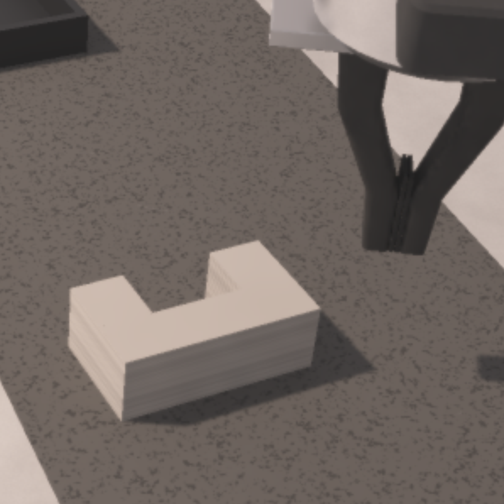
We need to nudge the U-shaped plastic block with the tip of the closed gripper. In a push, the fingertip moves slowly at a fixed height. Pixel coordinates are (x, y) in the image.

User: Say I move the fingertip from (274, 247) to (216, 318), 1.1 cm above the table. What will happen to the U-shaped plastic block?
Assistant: It slides along with almost no turn.
